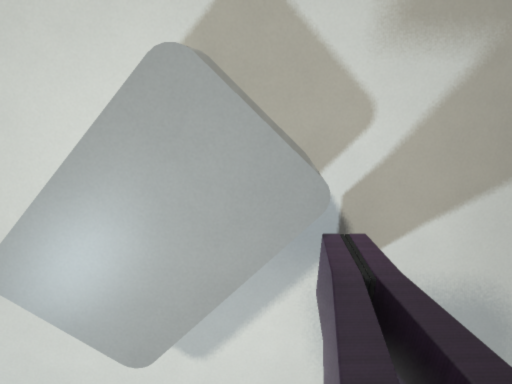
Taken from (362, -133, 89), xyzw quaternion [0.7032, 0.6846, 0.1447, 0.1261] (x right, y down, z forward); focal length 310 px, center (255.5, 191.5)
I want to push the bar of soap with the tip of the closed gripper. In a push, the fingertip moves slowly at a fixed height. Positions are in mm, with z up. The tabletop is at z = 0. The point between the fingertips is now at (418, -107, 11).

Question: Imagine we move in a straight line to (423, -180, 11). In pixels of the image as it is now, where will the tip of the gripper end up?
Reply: (97, 286)

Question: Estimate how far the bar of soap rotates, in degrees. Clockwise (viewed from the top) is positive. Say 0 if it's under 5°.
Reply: 29
